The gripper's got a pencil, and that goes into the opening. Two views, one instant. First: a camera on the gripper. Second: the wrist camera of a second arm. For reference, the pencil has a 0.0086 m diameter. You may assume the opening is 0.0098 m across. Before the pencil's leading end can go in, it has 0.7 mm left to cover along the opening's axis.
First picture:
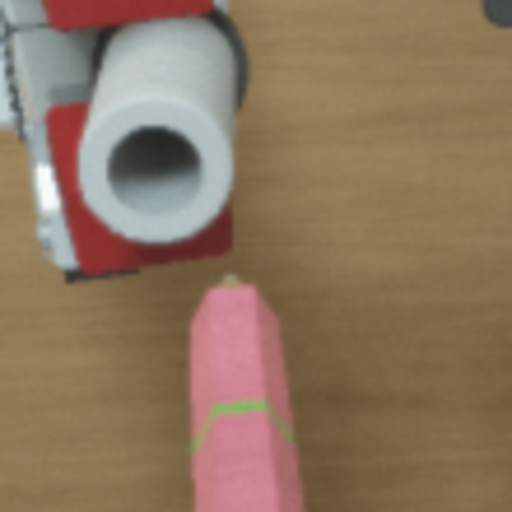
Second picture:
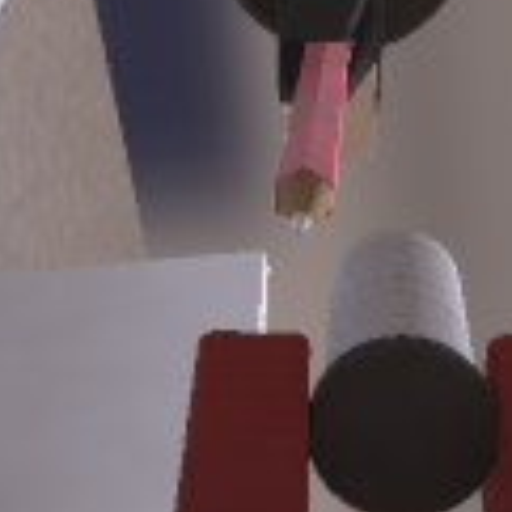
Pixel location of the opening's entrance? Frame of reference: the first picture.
(155, 171)
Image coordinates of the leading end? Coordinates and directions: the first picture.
(229, 279)
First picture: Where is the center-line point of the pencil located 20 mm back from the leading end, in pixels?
(236, 357)
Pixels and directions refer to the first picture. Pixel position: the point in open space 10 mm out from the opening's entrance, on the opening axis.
(150, 205)
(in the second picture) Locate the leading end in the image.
(298, 231)
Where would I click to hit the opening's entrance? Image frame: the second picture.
(395, 287)
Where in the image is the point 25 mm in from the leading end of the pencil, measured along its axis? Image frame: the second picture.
(309, 163)
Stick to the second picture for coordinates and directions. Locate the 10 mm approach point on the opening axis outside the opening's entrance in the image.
(394, 258)
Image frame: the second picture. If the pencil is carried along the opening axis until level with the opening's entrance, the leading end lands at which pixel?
(298, 233)
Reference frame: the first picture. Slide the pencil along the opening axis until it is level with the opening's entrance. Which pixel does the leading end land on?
(229, 277)
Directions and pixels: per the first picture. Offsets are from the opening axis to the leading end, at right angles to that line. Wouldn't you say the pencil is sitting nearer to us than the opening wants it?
No
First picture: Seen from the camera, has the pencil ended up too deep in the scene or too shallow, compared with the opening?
Too deep
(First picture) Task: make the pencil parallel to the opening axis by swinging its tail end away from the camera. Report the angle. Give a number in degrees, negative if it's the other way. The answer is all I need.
1
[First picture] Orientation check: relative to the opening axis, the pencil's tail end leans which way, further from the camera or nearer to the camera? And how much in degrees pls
1° nearer
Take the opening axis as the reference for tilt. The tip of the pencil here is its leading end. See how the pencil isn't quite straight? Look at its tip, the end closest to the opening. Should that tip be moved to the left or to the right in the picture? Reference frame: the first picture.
Right
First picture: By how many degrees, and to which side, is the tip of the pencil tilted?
2° to the left
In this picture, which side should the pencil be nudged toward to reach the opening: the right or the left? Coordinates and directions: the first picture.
It should be nudged toward the left.
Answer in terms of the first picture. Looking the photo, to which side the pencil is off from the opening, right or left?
Right
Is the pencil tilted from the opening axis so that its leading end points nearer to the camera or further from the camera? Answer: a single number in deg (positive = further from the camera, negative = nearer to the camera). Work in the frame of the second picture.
3
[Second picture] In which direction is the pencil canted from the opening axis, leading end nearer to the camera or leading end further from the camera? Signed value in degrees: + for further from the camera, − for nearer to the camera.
3
